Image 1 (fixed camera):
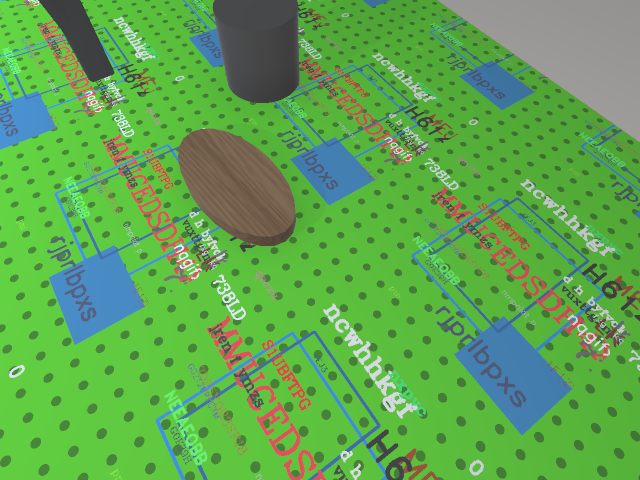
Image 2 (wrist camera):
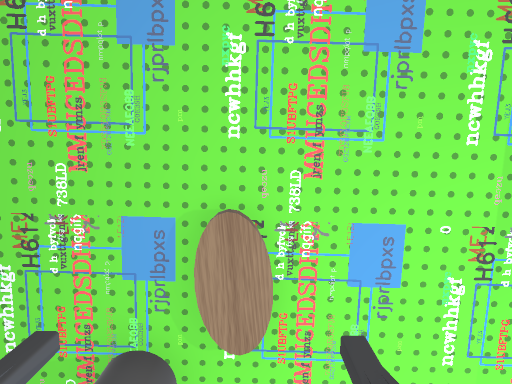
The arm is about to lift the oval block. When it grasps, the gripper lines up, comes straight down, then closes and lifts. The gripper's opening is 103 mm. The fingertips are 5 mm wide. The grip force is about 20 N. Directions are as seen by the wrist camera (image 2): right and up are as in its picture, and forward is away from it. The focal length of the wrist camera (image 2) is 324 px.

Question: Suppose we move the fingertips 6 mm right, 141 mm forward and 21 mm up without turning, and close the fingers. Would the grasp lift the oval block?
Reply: Yes.

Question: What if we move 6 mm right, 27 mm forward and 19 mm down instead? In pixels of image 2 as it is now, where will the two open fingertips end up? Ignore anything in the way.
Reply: (108, 355) and (336, 358)
